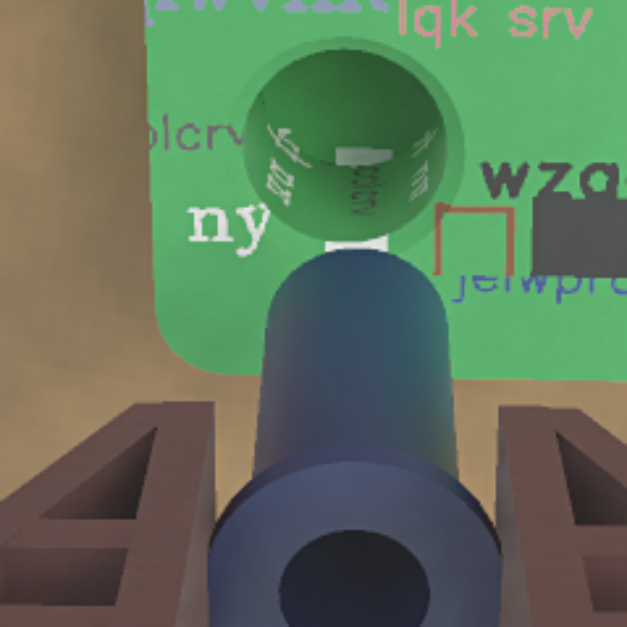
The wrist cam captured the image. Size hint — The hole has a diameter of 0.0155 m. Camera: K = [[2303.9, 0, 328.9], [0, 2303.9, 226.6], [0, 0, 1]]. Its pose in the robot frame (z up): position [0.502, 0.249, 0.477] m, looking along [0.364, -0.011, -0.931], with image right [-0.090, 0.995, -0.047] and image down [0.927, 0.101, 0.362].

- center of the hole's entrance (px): (344,153)
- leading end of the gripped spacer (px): (357,330)
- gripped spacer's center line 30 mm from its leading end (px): (354,558)
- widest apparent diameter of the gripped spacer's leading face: 182 px
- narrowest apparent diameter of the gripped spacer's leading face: 162 px
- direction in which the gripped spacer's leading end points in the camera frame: [0.02, -0.40, 0.92]
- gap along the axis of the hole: 14.3 mm
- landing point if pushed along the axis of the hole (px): (363,254)
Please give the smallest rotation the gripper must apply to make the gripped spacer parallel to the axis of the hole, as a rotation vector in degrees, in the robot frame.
[2, -2, 0]
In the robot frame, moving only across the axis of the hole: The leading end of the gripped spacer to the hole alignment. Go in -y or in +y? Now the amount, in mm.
-y, 2.2 mm
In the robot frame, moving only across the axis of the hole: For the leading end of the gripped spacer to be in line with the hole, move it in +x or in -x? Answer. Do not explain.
-x
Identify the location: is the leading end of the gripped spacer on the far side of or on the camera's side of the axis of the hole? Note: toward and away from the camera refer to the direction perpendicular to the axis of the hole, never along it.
far side
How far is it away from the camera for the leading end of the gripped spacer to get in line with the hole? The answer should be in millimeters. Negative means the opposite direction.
-8.0
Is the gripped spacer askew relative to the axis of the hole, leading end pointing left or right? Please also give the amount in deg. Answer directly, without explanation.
left, 2°
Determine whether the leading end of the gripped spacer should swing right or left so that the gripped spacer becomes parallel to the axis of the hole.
right
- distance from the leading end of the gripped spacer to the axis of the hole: 8.3 mm
